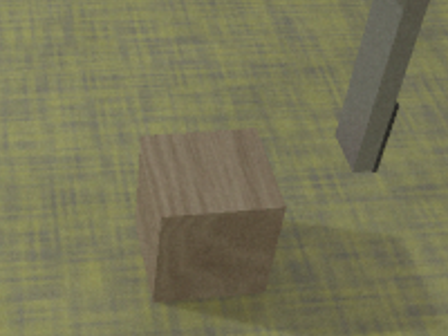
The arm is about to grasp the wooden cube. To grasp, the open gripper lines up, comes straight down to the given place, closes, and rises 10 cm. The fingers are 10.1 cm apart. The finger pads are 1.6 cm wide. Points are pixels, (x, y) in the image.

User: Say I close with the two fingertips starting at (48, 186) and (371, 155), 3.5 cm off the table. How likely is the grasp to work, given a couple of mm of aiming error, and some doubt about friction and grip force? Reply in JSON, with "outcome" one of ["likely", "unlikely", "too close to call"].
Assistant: {"outcome": "too close to call"}
